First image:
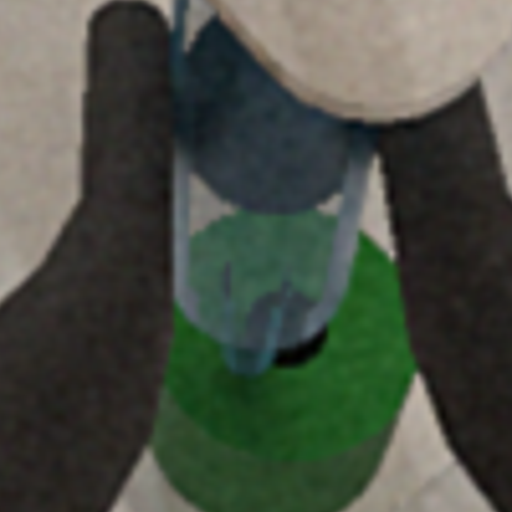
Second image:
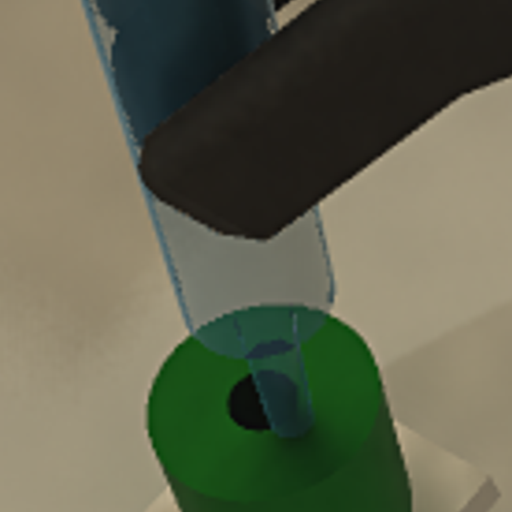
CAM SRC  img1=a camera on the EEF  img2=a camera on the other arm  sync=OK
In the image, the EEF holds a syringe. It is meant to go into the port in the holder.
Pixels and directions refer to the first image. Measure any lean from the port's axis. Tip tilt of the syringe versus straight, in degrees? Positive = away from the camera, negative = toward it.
+3°

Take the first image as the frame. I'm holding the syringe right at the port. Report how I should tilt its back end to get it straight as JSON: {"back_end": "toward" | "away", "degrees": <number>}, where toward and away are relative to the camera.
{"back_end": "away", "degrees": 3}

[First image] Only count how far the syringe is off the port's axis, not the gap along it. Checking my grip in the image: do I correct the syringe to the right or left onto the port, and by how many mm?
Right, 2.2 mm

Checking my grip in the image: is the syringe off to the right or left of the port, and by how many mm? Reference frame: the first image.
Left, 2.2 mm

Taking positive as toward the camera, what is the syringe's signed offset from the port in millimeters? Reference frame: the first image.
+2.3 mm

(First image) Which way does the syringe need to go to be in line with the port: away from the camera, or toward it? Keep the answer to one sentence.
It needs to go away from the camera.
